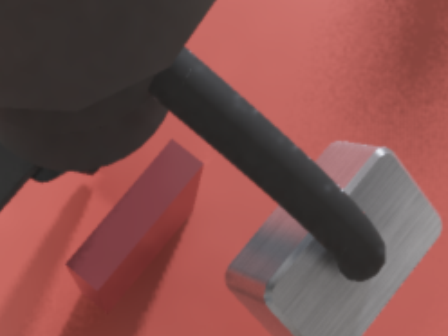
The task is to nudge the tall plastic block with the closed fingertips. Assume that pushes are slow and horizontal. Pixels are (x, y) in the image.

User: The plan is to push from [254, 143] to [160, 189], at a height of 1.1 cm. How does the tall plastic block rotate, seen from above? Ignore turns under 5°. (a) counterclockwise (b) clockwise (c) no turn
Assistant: a
